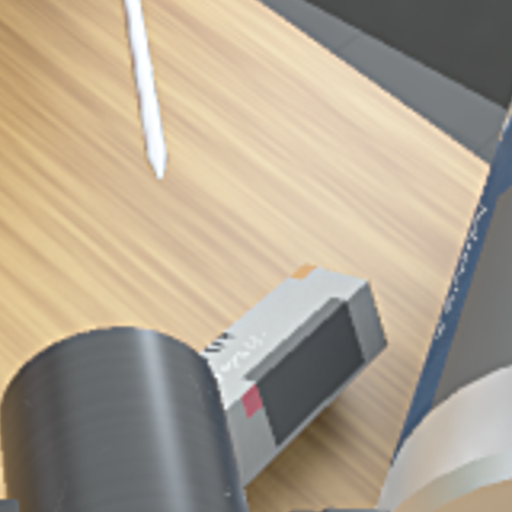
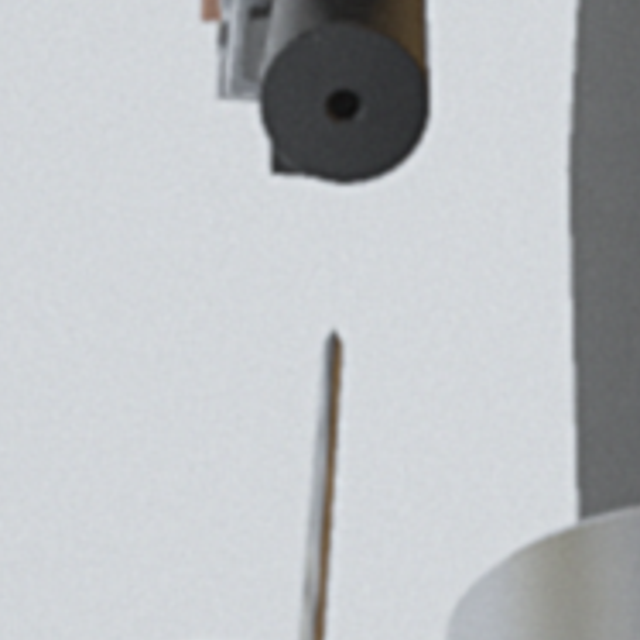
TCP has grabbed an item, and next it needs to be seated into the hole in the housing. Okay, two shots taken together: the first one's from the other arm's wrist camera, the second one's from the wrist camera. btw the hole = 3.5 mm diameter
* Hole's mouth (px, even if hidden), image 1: x=109, y=409
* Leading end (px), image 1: x=160, y=179
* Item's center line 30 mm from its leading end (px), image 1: x=134, y=21
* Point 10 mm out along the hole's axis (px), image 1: x=96, y=332
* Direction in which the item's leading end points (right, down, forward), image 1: [0.15, 0.59, -0.79]
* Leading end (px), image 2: x=334, y=329
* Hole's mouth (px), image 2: x=344, y=106
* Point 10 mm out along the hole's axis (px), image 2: x=342, y=143
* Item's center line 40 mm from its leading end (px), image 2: x=314, y=593
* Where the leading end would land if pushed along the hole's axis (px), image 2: x=343, y=184
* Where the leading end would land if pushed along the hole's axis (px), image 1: x=214, y=410

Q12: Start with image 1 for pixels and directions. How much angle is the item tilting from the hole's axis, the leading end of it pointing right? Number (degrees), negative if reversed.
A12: -2.2

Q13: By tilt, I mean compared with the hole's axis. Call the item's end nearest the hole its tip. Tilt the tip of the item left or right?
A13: Right

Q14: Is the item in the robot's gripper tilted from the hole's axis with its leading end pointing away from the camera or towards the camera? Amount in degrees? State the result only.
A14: Towards, 0.2°

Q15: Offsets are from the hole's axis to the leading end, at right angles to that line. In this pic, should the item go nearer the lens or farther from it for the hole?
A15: Nearer

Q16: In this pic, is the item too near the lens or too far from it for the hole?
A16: Too far

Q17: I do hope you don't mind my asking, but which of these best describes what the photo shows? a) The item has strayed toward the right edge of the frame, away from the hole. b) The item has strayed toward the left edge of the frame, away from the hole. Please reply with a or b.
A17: a

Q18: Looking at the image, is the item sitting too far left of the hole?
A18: No
